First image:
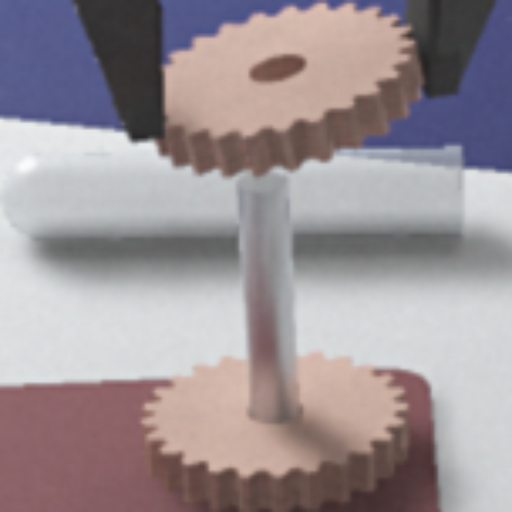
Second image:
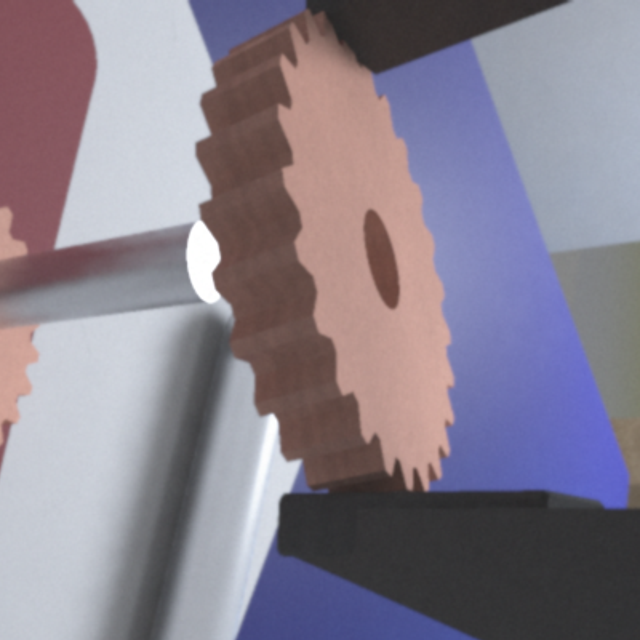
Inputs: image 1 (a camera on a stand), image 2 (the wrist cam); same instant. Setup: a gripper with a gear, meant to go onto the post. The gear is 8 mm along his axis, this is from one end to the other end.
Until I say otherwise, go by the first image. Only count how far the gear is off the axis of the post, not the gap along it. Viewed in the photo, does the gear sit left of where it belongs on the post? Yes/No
No
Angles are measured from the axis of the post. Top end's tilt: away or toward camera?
toward
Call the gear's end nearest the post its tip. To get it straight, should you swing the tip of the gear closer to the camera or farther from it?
closer
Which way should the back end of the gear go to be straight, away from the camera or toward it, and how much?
Away from the camera, 2 degrees.
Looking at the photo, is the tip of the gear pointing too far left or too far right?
It's pointing too far right.
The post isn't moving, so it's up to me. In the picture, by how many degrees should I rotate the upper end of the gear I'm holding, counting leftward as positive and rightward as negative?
-11°
